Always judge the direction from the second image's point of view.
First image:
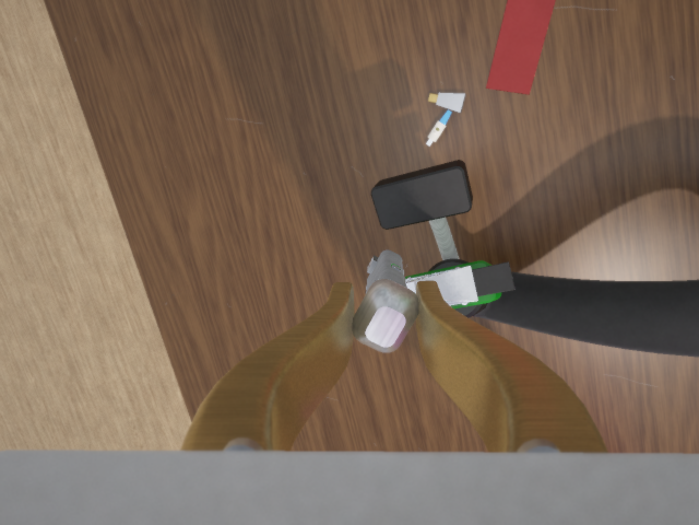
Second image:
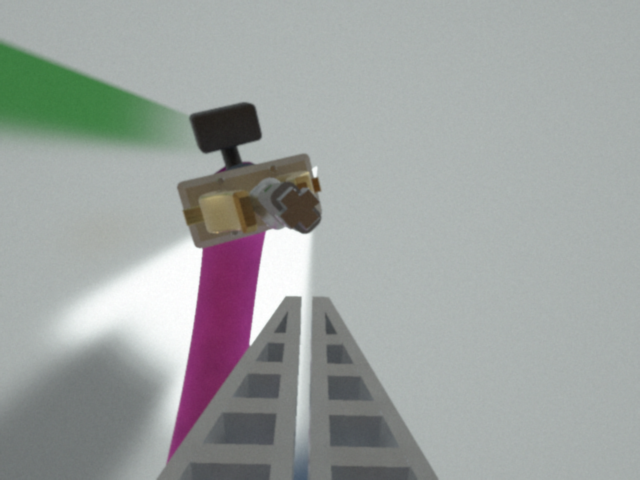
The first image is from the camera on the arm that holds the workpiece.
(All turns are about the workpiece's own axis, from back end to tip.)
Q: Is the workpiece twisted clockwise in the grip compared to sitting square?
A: no
